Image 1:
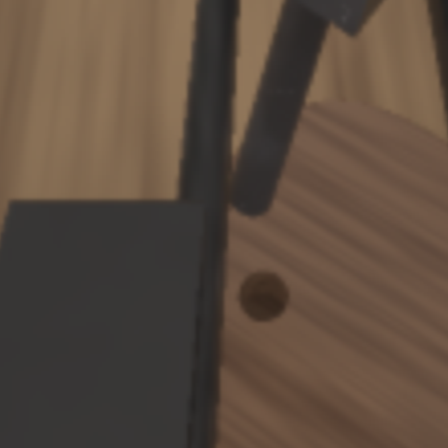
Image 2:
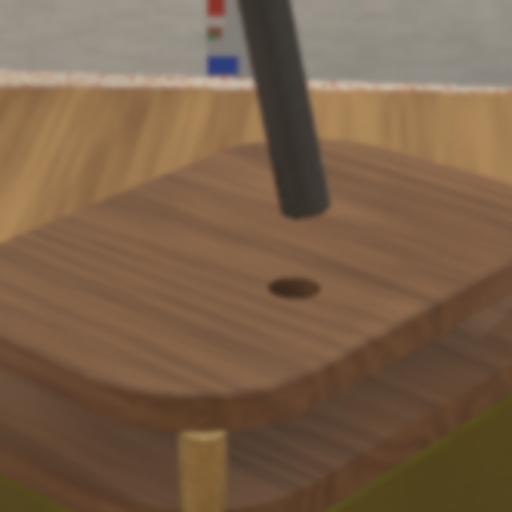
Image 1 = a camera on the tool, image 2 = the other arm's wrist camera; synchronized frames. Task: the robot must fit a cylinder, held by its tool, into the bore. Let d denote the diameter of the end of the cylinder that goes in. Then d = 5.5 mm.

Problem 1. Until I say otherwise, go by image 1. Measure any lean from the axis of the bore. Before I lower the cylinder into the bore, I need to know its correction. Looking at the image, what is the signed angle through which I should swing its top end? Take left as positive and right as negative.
12°
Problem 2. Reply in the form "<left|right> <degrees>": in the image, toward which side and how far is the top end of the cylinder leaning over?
right 12
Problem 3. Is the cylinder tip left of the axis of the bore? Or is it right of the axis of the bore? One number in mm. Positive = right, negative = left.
-1.4
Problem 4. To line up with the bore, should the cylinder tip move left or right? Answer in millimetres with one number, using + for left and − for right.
-1.4
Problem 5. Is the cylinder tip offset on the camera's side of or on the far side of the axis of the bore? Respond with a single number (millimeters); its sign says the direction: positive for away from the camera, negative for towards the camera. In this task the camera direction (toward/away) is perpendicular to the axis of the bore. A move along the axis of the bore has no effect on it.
+4.8
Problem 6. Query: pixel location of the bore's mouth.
(263, 295)
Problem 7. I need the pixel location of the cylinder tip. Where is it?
(250, 195)
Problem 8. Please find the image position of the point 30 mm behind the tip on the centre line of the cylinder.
(303, 22)
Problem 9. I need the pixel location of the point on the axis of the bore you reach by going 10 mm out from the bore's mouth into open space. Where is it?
(262, 243)
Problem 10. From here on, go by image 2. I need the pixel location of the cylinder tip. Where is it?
(306, 210)
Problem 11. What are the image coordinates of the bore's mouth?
(294, 288)
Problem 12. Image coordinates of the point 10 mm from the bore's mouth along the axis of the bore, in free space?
(295, 206)
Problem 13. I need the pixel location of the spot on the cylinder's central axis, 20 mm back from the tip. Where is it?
(270, 34)
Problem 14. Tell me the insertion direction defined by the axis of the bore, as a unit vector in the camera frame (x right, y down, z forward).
[0.06, 0.92, 0.39]
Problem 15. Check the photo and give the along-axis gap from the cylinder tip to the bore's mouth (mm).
11.5 mm
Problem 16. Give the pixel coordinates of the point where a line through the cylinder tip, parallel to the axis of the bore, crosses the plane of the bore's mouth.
(304, 307)
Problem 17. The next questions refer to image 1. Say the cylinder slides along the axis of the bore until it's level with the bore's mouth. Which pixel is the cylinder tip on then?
(251, 256)
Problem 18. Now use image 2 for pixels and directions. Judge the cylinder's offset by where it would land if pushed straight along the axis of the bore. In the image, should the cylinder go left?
Yes
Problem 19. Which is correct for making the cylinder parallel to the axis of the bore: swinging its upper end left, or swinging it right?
right
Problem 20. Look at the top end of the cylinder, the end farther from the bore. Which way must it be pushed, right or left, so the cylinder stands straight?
Right
